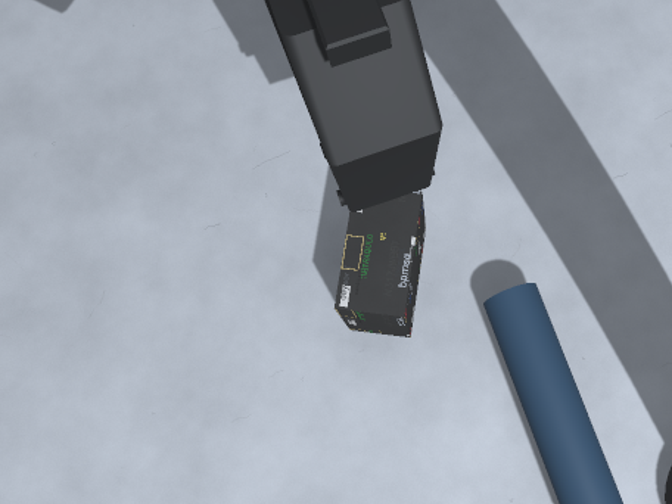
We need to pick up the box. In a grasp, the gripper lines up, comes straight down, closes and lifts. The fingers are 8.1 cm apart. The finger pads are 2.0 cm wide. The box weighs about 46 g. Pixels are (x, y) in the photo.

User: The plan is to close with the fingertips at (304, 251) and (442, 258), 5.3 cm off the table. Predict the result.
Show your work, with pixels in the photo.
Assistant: Way in: clear.
The fingers overlap it by 0.7 cm from their tips.
Width at the pads: 4.0 cm
Once gripped, the pads press on it head-on.
Weight: about 46 g
Center of mass: (384, 264), 0.2 cm horizontally from the middle of where it's gripped
The pads can hold that.
Answer: It's held firmly, and lifts cleanly.
